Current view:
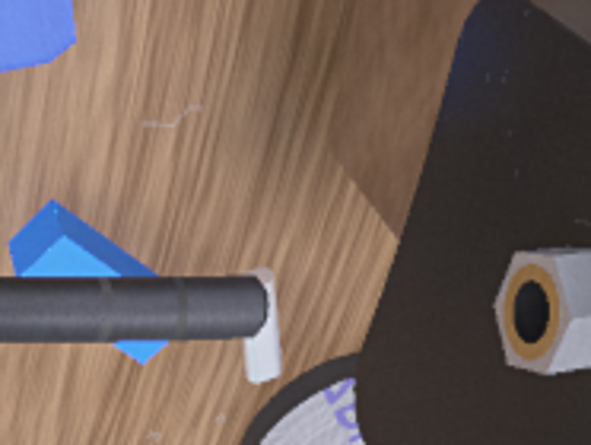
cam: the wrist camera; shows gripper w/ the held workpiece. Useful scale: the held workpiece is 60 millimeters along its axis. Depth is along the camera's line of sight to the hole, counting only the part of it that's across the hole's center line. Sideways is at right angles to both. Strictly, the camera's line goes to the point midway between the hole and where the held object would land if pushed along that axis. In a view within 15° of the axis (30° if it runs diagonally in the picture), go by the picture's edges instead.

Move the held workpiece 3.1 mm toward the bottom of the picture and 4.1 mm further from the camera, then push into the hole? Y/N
No. That move goes the wrong way. Move the held workpiece 3.1 mm toward the bottom of the picture and 4.1 mm nearer to the camera. Then guide it straight in.
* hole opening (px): (531,312)
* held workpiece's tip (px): (260,306)
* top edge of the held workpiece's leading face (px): (260,284)
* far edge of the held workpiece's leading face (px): (251,307)
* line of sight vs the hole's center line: 52°
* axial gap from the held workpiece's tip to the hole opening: 31.5 mm
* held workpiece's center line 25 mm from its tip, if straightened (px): (17,312)
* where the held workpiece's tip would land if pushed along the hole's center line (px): (508,285)
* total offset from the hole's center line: 5.2 mm
